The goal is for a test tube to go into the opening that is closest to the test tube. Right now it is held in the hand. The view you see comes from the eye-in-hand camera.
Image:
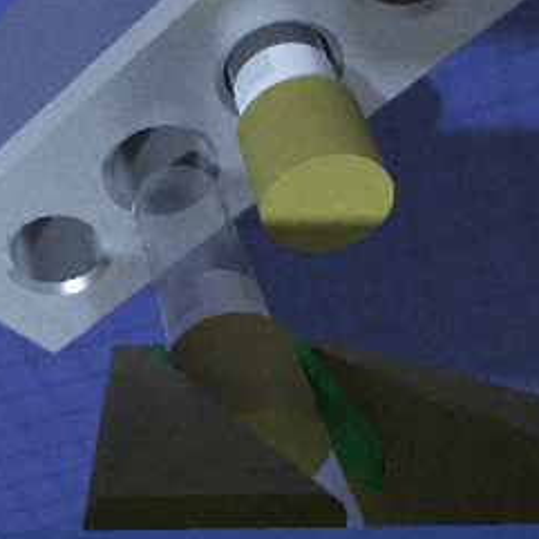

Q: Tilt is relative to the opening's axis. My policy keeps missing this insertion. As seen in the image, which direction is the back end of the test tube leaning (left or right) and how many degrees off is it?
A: Right, 3.9 degrees

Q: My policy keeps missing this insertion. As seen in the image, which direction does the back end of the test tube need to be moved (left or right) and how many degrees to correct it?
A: Left, 3.9 degrees

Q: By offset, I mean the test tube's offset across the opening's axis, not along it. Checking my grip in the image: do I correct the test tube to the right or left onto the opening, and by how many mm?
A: Left, 1 mm

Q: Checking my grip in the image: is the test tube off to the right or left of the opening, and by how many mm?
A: Right, 1 mm

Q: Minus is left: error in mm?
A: 1 mm

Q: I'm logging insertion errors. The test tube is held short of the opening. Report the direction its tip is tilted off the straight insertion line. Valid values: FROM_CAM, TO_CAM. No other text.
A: FROM_CAM

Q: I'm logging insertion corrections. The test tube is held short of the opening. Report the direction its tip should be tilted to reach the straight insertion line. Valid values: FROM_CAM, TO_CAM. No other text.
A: TO_CAM

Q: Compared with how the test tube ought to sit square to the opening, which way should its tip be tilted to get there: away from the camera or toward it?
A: Toward it

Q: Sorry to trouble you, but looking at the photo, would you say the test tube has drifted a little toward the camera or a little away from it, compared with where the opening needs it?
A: away

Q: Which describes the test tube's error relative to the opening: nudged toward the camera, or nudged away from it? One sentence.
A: It's nudged away from the camera.

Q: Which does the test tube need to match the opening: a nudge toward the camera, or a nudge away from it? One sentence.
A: It needs a nudge toward the camera.
